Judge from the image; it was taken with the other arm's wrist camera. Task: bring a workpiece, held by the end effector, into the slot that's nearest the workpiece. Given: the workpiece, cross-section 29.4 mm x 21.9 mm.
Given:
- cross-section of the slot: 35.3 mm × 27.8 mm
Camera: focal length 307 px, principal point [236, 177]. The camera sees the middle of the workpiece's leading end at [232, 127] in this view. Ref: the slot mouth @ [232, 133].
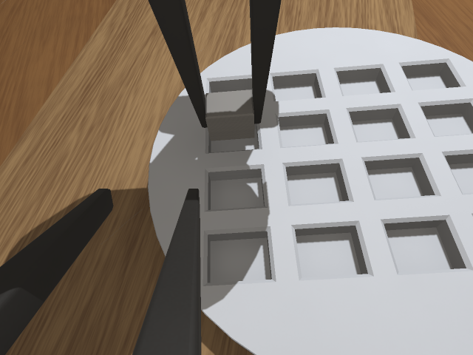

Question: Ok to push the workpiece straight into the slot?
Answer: Not yet. Shift the workpiece 2.4 mm to the far side. Then push it straight in.

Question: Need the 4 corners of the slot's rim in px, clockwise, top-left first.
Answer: [208, 120], [256, 116], [259, 147], [208, 151]

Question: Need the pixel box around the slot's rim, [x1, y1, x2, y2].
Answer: [208, 116, 259, 151]

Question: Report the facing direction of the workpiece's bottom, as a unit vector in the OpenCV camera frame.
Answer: [0.07, 0.52, 0.85]

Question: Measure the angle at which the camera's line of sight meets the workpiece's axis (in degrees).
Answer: 41

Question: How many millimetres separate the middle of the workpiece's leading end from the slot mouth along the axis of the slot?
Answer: 9.1 mm

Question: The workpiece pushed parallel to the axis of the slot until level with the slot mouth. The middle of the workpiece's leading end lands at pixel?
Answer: [233, 136]
